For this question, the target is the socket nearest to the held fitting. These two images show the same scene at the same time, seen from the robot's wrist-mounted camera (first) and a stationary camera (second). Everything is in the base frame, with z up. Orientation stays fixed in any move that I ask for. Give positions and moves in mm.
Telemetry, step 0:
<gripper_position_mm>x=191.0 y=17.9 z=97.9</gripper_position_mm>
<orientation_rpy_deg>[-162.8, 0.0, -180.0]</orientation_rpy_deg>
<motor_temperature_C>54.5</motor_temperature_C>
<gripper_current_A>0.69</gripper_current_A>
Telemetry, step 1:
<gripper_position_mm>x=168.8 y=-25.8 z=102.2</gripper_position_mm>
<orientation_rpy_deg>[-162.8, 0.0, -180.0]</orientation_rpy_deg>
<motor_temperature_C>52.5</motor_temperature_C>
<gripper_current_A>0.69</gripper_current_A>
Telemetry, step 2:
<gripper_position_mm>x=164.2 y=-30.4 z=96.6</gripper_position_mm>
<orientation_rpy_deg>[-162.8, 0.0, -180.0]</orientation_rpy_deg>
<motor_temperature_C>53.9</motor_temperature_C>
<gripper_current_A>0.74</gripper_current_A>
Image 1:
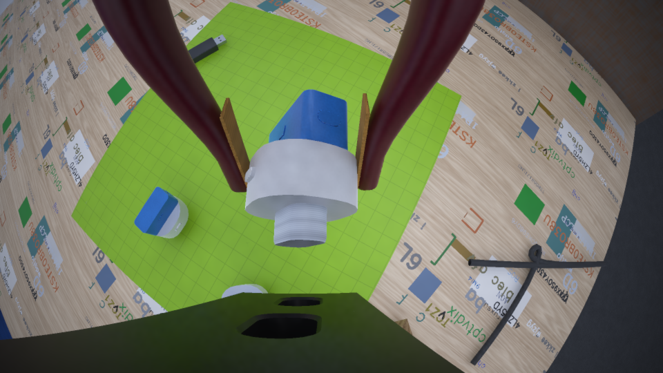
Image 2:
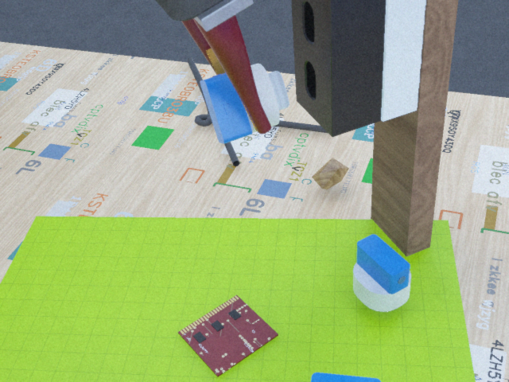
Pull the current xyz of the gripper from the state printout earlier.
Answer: x=164.2 y=-30.4 z=96.6

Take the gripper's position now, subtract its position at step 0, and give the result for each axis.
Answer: x=-26.8 y=-48.3 z=-1.3
